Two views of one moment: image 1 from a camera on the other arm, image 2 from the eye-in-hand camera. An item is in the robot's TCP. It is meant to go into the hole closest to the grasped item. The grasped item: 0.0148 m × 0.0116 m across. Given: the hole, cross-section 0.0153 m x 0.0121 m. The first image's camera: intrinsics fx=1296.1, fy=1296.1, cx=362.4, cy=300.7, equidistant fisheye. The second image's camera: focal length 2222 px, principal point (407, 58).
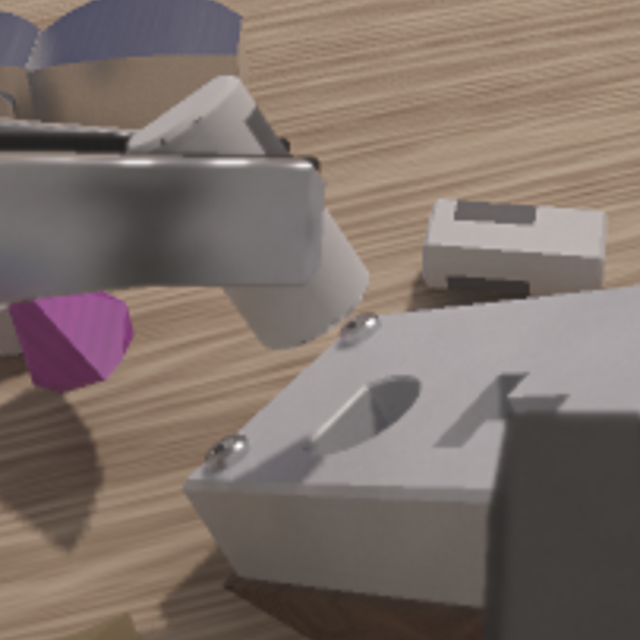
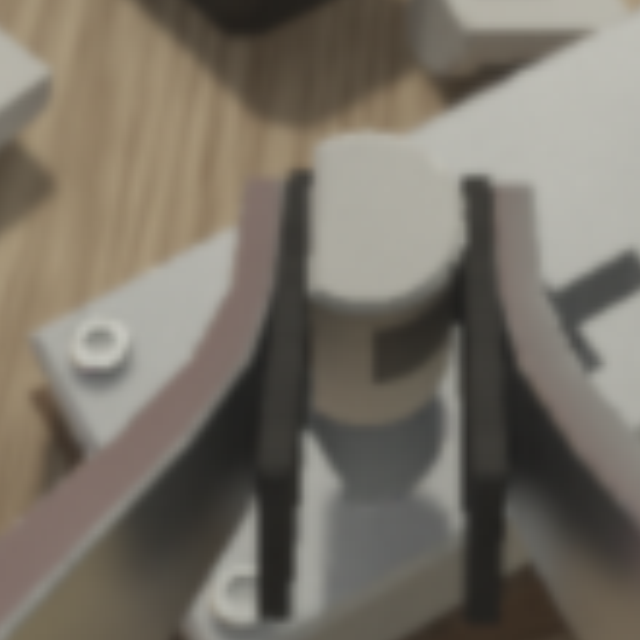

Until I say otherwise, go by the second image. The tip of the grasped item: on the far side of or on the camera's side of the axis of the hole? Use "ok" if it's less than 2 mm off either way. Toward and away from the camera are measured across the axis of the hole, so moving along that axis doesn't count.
ok
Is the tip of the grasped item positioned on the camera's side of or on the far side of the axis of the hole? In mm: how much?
1 mm to the far side
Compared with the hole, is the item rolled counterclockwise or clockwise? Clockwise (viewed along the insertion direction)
clockwise
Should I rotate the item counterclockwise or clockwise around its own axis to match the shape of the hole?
counterclockwise
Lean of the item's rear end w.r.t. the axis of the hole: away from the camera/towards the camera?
towards
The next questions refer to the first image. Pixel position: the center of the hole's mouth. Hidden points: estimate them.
(360, 414)
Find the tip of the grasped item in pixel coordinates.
(318, 312)
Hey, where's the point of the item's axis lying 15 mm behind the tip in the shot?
(246, 209)
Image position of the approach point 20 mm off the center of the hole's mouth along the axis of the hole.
(280, 273)
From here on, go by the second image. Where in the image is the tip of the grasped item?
(367, 345)
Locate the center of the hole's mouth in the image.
(362, 424)
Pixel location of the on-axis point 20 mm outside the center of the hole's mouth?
(348, 331)
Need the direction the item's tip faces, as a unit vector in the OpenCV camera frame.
[-0.02, 0.45, 0.89]
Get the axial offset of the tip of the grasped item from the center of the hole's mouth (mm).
14
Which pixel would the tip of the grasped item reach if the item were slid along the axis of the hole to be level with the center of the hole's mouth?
(375, 409)
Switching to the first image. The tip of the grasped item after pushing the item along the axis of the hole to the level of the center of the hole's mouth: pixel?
(373, 410)
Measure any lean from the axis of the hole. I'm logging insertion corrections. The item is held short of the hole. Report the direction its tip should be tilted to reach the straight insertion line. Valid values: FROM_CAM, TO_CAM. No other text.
TO_CAM
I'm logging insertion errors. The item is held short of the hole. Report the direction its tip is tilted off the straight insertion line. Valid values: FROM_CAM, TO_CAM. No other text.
FROM_CAM
